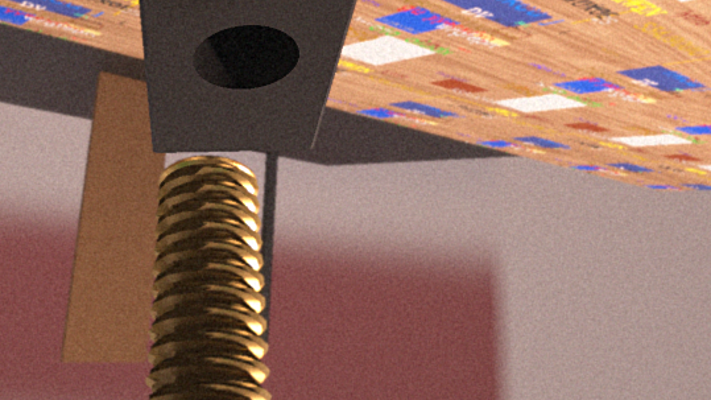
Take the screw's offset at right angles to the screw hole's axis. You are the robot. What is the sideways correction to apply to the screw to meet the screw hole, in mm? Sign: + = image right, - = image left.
+3.9 mm
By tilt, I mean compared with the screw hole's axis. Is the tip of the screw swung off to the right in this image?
Yes.
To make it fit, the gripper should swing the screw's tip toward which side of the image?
Left
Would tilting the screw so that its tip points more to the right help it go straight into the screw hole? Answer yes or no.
no
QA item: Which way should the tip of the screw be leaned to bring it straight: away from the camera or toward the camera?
The tip should be leaned 4° toward the camera.
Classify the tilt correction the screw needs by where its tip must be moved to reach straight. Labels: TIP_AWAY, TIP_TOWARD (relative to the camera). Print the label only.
TIP_TOWARD
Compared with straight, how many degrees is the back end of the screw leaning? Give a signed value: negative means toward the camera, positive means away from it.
-4°
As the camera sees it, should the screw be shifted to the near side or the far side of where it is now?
the near side
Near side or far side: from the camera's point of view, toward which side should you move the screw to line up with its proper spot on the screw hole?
Near side
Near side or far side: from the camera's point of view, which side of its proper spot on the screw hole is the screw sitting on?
Far side
